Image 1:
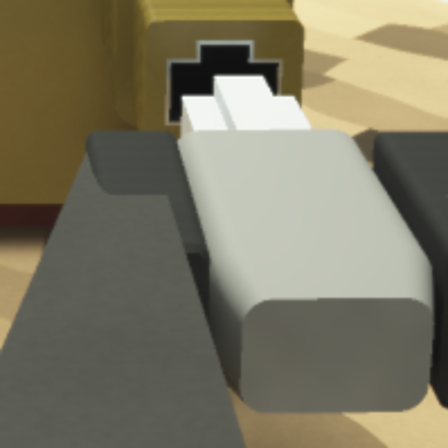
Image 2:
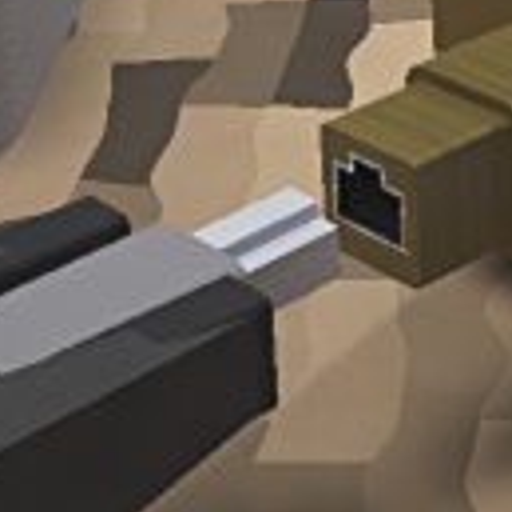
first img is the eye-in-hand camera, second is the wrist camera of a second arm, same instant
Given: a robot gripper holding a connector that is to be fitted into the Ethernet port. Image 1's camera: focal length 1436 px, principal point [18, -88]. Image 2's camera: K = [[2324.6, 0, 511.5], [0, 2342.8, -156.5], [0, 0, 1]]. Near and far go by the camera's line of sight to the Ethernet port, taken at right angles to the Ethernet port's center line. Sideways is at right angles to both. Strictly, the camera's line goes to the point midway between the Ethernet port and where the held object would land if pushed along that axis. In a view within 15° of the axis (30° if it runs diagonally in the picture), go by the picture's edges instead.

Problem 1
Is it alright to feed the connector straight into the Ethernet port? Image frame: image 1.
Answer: Yes. It's lined up and straight, so guide it straight in.
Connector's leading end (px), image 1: [236, 124]
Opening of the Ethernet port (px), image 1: [223, 92]
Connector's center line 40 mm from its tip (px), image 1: [321, 320]
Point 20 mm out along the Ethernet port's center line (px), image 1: [253, 164]
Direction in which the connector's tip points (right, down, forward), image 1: [-0.02, -0.24, 0.97]
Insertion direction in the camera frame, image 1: [-0.01, -0.23, 0.97]
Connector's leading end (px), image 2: [308, 234]
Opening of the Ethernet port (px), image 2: [369, 206]
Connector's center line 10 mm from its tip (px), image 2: [242, 267]
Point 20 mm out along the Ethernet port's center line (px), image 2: [238, 268]
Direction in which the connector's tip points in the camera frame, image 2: [0.70, -0.27, 0.66]
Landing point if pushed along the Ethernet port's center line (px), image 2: [368, 206]
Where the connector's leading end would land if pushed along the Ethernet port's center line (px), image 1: [222, 93]
